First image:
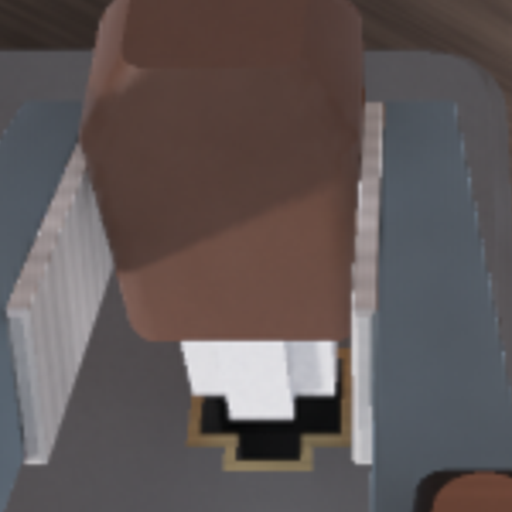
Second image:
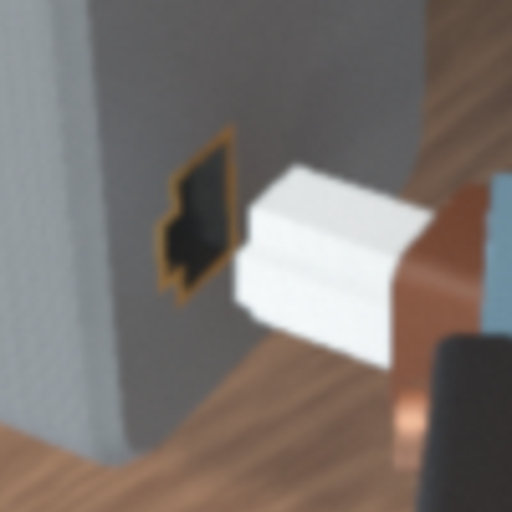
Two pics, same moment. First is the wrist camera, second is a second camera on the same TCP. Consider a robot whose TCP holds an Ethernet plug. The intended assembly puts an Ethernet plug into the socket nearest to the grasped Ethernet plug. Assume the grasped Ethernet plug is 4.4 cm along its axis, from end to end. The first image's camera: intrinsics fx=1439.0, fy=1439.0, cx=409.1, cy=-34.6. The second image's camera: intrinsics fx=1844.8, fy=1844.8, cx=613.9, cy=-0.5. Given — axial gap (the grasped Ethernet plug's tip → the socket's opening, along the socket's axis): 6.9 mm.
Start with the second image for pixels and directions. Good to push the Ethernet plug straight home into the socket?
Yes. It's lined up and straight, so guide it straight in.
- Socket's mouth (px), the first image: (272, 396)
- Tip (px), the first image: (267, 358)
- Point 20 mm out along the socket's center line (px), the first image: (254, 275)
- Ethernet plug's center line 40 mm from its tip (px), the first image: (221, 51)
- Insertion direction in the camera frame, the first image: [0.00, 0.68, 0.73]
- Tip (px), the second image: (272, 241)
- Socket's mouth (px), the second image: (204, 216)
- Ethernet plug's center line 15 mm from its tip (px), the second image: (428, 297)
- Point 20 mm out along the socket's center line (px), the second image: (408, 290)
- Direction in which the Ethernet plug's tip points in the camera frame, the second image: [-0.91, -0.27, 0.31]
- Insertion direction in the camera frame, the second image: [-0.91, -0.27, 0.32]
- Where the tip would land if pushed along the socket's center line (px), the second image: (204, 216)
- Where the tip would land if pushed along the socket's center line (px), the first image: (272, 396)
